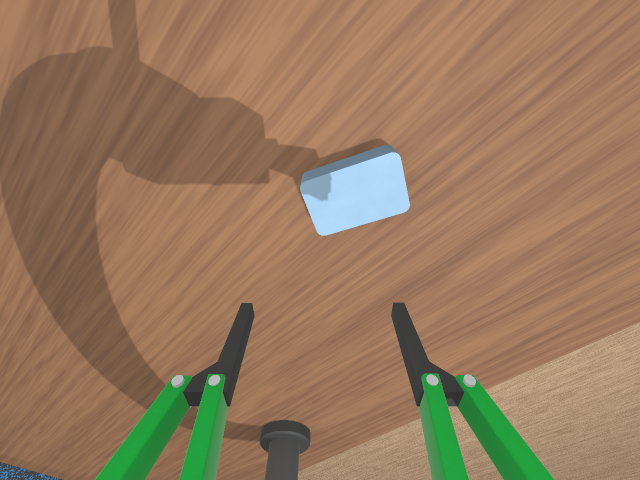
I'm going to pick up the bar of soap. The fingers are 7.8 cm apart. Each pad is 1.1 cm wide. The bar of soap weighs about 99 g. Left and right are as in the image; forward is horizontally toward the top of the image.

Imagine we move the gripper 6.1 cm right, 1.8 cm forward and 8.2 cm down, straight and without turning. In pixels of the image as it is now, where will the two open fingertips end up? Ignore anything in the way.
[350, 216] and [451, 215]

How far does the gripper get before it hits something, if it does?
All the way

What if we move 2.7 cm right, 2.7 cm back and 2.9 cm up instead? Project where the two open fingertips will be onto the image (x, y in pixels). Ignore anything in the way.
[300, 386] and [449, 386]

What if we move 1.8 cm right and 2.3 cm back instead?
[287, 337] and [416, 337]

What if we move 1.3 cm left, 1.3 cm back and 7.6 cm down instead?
[259, 253] and [354, 252]

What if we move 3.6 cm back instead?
[260, 351] and [384, 351]

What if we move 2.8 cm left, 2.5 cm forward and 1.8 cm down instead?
[205, 255] and [342, 254]

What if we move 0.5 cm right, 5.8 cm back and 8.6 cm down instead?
[285, 287] and [369, 287]

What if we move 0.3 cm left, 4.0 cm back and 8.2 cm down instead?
[274, 274] and [363, 274]

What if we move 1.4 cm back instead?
[256, 327] and [388, 326]
